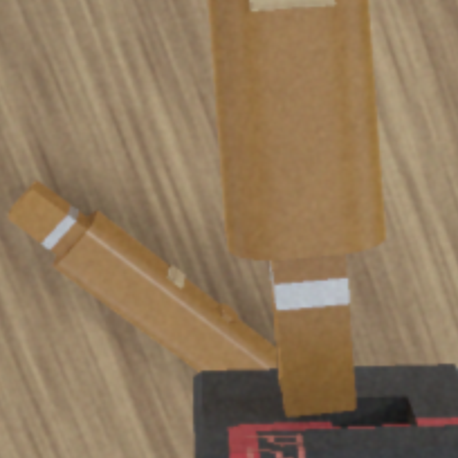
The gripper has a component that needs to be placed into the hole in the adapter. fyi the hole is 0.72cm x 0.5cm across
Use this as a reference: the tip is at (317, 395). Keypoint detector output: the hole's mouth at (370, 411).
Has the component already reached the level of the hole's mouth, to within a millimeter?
yes
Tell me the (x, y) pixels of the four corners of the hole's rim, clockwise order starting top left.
(324, 398), (407, 396), (418, 424), (331, 427)
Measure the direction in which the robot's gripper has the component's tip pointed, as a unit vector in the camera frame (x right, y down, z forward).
[0.02, 0.96, 0.28]
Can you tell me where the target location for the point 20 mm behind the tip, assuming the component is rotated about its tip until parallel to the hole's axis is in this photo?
(315, 58)
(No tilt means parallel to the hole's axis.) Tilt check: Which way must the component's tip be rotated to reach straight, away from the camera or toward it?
The tip must be rotated 7° toward the camera.
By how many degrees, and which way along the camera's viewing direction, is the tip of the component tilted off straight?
7° away from the camera
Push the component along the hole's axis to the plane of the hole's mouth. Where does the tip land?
(317, 410)
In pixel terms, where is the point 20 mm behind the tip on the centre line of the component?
(292, 65)
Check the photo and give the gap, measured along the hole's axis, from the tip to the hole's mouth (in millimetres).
0.9 mm
